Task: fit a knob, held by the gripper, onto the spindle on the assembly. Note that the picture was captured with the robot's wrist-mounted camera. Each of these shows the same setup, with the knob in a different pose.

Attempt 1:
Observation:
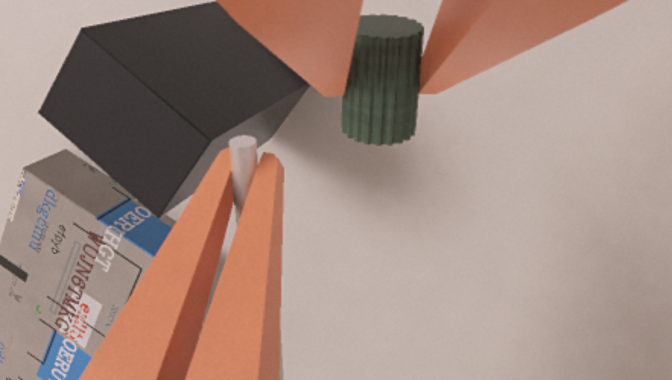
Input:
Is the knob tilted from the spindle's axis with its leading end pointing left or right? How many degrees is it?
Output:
left, 1°
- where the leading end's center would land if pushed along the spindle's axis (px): [378, 134]
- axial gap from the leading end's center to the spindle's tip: 1 mm

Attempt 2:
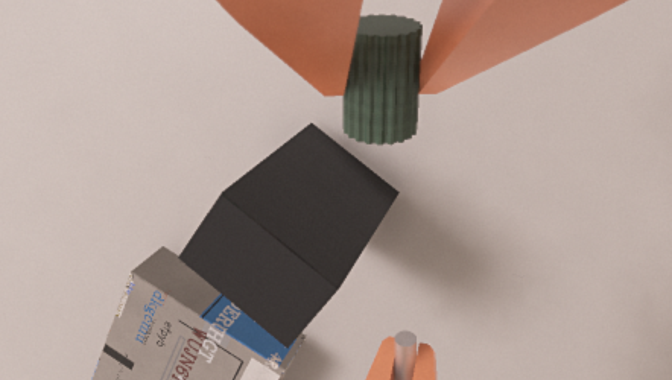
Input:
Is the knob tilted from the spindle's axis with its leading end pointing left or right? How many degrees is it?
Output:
left, 2°
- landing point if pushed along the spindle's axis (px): [383, 343]
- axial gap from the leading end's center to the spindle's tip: 62 mm

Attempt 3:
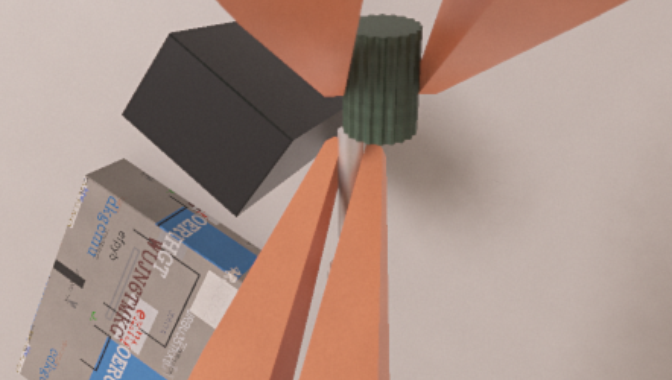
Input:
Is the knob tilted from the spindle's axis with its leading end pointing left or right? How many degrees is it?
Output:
0°
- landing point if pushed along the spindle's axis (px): [379, 138]
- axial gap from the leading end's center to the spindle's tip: 2 mm

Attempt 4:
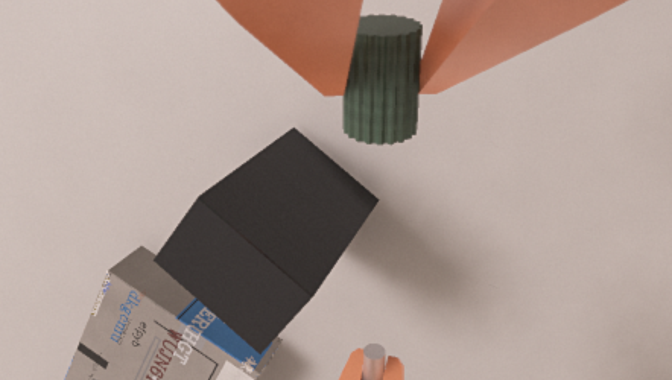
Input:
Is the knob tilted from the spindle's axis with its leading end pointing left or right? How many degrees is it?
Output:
0°
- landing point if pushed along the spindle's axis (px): [374, 351]
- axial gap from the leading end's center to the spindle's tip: 64 mm

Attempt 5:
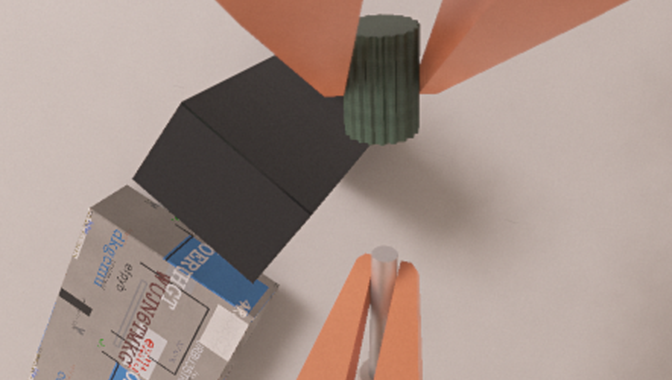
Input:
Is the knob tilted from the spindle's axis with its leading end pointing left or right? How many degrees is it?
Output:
right, 3°
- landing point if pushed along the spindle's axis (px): [379, 222]
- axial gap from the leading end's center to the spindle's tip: 25 mm

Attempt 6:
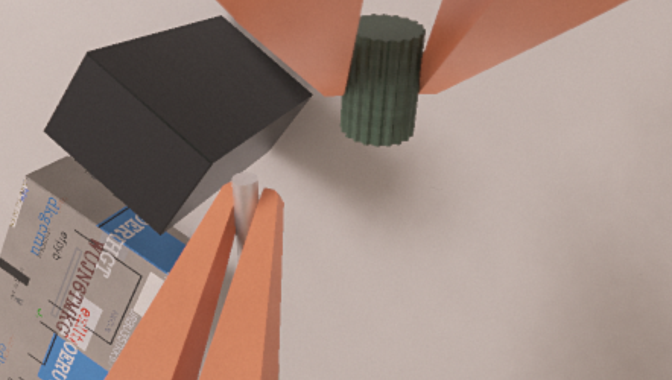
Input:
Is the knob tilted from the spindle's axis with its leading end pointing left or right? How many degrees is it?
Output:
left, 2°
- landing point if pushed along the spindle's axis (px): [375, 175]
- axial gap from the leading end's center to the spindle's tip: 12 mm

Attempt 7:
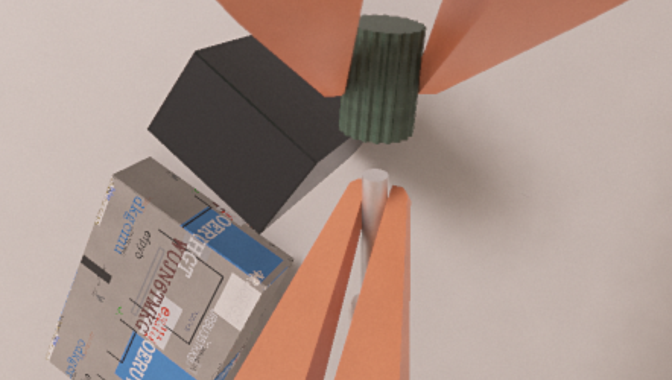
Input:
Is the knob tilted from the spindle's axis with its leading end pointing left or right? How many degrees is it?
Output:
left, 4°
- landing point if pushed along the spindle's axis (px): [375, 172]
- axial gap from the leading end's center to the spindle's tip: 11 mm

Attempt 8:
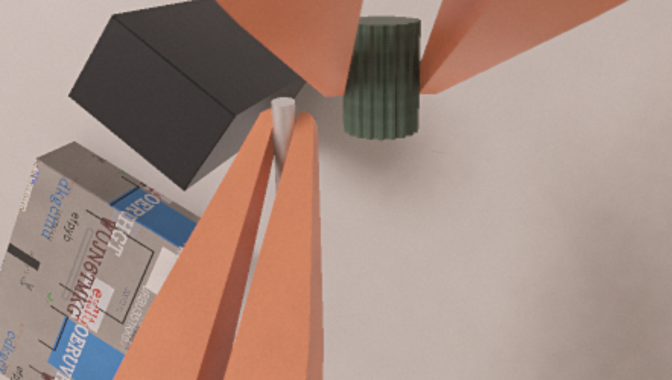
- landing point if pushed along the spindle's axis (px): [380, 134]
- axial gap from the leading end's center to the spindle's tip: 1 mm
